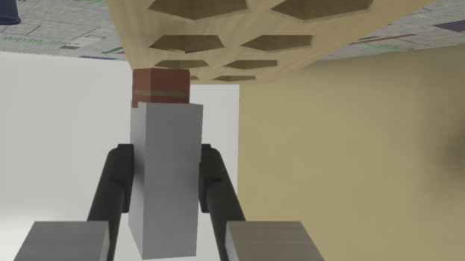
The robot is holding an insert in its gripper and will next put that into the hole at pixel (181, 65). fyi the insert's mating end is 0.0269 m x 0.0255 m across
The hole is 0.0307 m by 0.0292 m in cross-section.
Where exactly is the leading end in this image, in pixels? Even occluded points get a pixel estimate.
[164, 69]
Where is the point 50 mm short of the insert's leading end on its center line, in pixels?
[160, 180]
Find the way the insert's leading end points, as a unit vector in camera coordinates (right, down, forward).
[0.03, -0.99, -0.15]
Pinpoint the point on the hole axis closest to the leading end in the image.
[181, 81]
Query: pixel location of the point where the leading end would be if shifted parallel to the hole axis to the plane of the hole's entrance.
[164, 50]
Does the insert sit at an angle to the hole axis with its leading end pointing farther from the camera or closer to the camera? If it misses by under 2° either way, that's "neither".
Closer
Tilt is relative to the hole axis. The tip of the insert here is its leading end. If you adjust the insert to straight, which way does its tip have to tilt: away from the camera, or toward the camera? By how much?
Away from the camera, 7 degrees
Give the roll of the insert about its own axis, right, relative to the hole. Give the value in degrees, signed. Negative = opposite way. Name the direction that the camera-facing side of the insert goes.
+13
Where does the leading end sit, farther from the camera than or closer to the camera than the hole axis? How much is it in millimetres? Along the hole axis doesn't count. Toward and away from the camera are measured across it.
Hard to tell from this view: probably between 43.0 mm closer and 31.0 mm closer. A closer look or another angle would help.
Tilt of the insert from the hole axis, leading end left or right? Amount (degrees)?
Right, 2°
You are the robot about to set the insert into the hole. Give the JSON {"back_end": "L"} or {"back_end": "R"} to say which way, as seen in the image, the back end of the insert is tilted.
{"back_end": "L"}
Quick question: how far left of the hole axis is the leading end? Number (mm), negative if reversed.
+8.1
